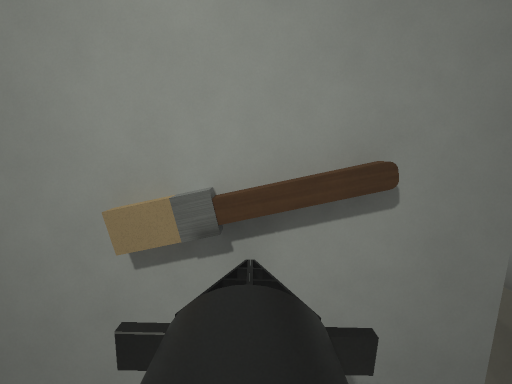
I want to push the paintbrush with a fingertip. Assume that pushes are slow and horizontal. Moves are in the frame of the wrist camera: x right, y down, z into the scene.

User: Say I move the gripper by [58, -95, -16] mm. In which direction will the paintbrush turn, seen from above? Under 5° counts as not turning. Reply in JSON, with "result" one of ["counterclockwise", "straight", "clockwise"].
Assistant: {"result": "counterclockwise"}
